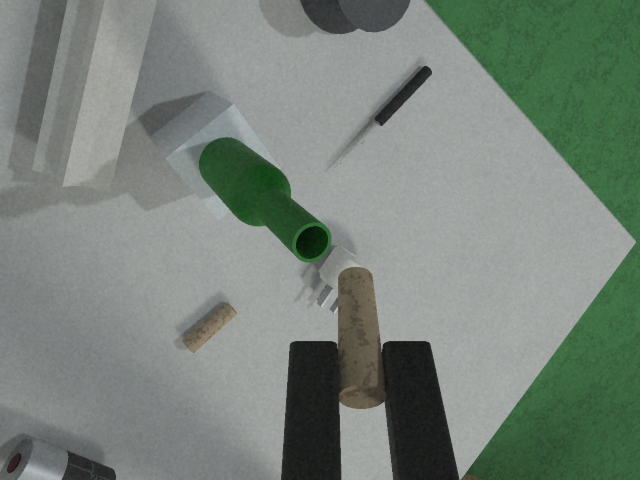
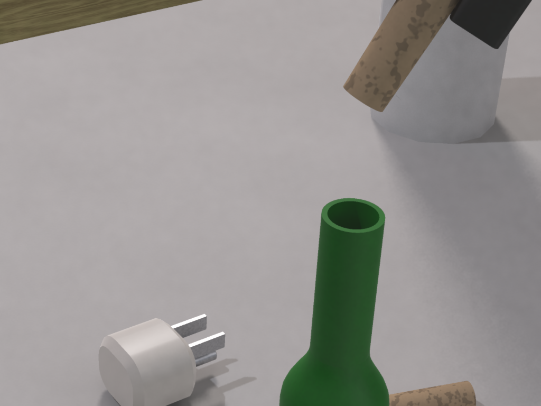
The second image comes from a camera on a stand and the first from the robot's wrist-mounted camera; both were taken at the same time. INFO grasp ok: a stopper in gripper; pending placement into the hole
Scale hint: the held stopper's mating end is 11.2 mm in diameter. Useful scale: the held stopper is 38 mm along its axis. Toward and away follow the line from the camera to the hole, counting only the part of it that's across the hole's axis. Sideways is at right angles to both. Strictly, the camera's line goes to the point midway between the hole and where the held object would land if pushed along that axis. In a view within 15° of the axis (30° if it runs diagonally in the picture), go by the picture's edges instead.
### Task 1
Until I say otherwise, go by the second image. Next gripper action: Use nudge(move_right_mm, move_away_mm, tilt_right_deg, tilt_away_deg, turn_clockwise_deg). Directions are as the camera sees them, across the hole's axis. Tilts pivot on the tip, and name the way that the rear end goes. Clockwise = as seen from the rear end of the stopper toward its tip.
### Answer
nudge(0.5, 0.7, -27, -18, 0)
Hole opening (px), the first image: (312, 242)
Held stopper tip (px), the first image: (355, 278)
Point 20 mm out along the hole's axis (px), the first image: (338, 266)
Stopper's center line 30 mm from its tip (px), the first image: (360, 367)
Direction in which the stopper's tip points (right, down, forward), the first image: [0.00, -0.70, 0.71]
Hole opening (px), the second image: (353, 215)
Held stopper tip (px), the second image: (362, 98)
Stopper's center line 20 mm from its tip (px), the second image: (413, 21)
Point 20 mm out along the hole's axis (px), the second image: (360, 140)
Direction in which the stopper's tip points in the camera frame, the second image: [-0.53, 0.81, 0.25]
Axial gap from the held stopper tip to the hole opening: 30.8 mm
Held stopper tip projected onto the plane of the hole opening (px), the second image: (351, 216)
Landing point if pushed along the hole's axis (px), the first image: (313, 240)

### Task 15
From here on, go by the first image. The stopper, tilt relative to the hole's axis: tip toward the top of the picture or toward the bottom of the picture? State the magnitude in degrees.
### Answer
Up, 32°

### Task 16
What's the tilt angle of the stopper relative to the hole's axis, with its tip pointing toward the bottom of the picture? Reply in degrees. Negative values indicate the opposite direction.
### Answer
-32
